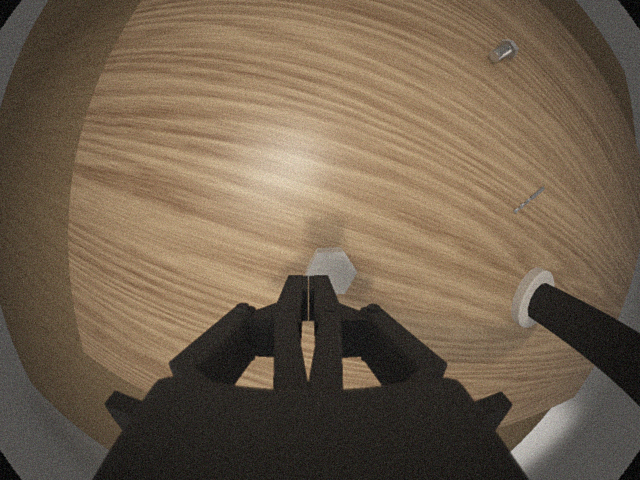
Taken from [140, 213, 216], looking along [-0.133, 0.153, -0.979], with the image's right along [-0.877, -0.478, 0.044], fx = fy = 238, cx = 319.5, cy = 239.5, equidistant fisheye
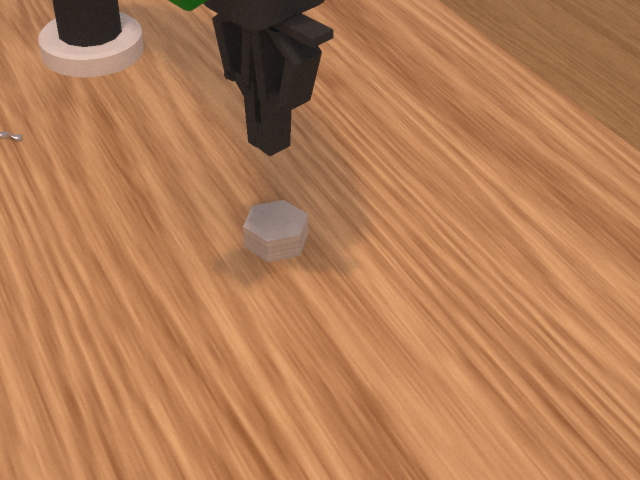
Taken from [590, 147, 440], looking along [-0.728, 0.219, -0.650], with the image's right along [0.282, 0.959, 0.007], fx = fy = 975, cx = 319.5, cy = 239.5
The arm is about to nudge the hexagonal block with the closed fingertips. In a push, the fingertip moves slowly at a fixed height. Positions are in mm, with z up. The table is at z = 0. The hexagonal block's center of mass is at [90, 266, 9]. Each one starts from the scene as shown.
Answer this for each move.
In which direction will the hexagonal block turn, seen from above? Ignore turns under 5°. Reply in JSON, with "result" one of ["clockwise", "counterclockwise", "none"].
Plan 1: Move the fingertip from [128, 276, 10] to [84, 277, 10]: {"result": "counterclockwise"}
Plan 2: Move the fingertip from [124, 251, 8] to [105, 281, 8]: {"result": "counterclockwise"}
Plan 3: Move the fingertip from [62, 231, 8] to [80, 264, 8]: {"result": "clockwise"}
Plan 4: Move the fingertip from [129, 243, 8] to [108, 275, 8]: {"result": "counterclockwise"}
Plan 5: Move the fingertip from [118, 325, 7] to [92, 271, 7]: {"result": "none"}
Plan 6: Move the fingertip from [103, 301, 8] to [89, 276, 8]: {"result": "counterclockwise"}
